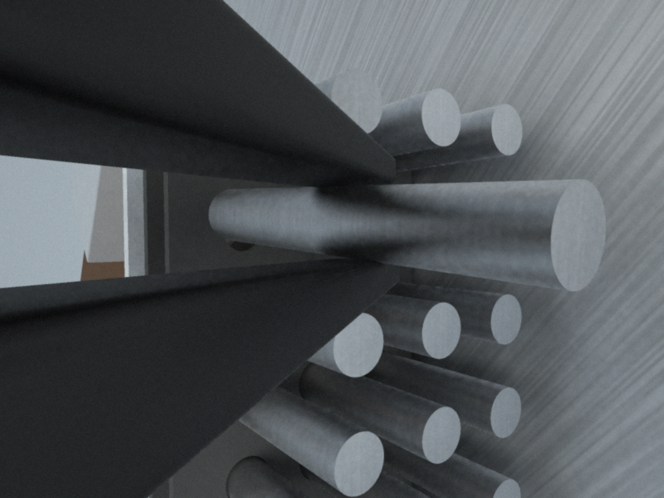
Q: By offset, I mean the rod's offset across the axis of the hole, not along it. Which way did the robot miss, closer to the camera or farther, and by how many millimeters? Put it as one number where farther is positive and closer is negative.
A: -8.1 mm

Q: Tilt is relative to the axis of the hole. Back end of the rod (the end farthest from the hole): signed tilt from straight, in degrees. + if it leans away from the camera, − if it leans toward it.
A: 2°

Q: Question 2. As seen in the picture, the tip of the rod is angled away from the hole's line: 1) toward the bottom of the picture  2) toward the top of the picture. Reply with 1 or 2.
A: 2

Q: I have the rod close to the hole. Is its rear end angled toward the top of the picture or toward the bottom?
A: Bottom

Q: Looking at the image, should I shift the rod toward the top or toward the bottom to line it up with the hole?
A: Shift it toward the bottom of the image.
